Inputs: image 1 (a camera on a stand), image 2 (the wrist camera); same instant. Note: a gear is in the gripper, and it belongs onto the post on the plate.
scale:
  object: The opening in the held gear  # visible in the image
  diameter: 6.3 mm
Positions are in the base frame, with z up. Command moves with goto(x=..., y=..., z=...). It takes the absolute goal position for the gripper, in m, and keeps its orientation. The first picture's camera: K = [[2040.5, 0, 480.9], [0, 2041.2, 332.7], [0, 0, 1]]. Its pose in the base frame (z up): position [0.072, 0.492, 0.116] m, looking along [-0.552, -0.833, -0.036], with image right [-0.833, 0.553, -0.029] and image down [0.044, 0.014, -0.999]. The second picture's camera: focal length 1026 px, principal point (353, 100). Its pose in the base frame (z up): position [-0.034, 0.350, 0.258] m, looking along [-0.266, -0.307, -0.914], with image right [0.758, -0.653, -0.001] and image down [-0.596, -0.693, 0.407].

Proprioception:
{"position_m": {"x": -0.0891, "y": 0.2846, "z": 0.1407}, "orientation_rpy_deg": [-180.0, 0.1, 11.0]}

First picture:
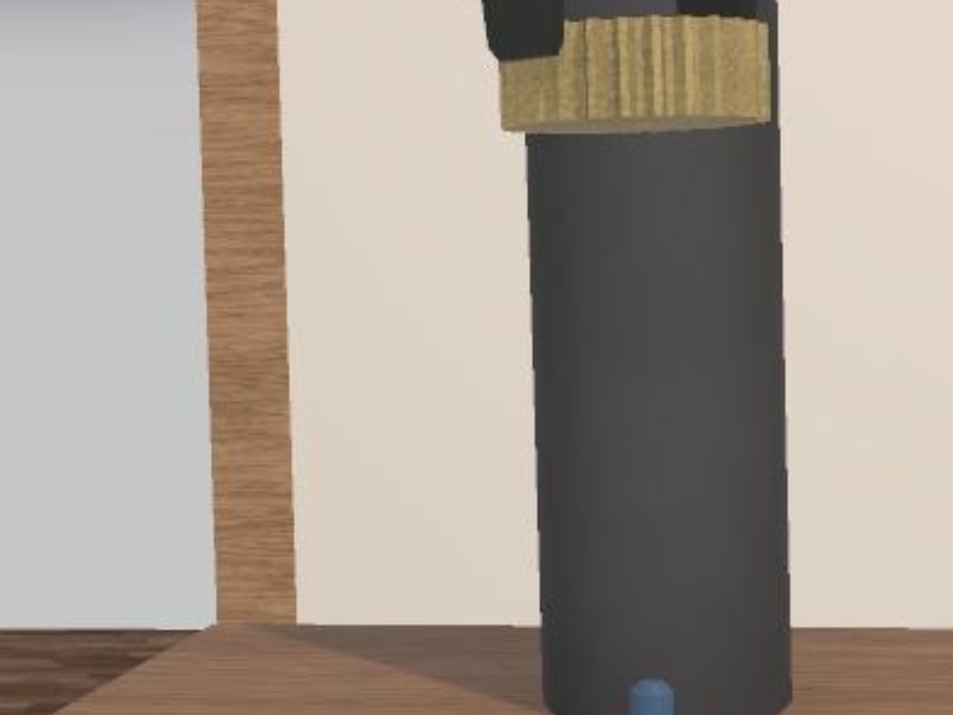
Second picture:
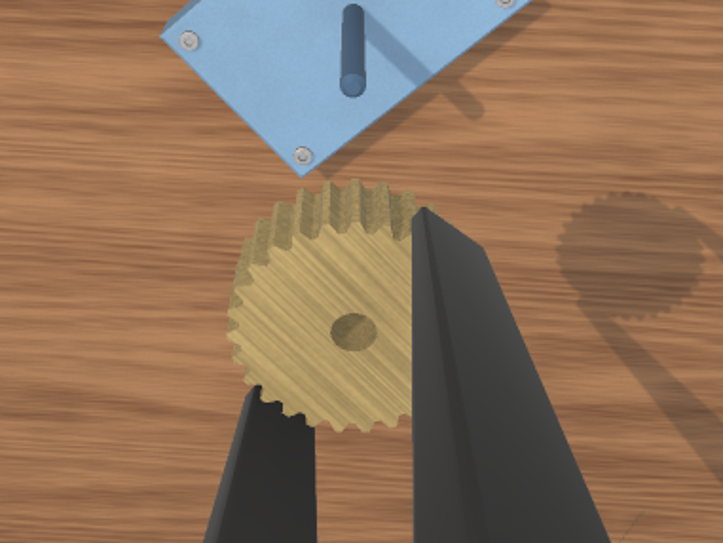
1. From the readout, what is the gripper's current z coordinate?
0.1407 m
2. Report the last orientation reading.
[-180.0, 0.1, 11.0]
